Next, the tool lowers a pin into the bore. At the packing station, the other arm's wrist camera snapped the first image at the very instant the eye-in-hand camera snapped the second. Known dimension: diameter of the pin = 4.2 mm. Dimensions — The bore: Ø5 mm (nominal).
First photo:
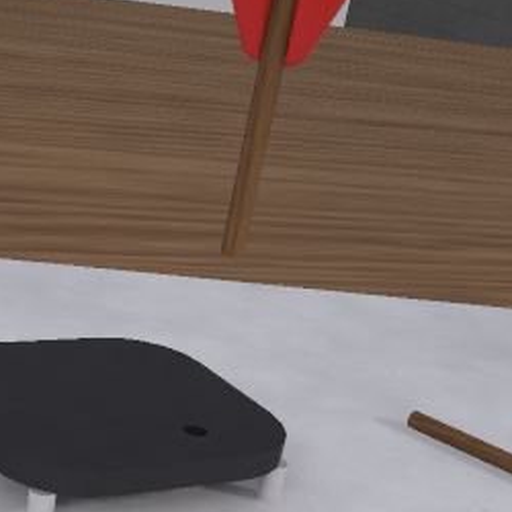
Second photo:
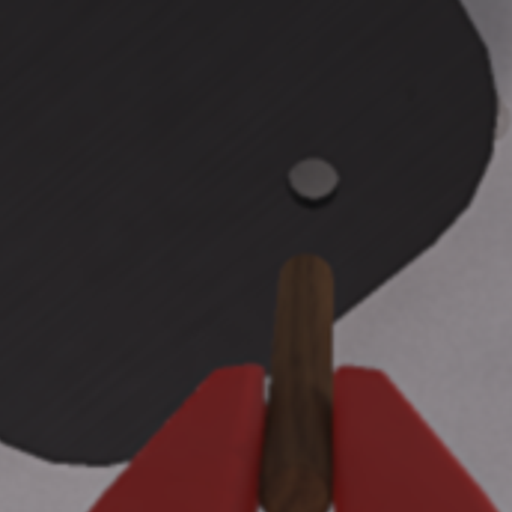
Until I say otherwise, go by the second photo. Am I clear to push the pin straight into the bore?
Yes. It's lined up and straight, so push it straight in.
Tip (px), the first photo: (231, 254)
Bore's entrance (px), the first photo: (195, 430)
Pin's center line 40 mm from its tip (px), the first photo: (281, 16)
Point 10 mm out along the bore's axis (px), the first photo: (205, 383)
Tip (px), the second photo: (306, 278)
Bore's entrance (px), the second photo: (312, 184)
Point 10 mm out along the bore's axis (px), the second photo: (311, 207)
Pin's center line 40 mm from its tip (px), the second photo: (297, 460)
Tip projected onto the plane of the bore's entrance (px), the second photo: (312, 184)
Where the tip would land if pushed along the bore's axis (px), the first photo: (195, 430)
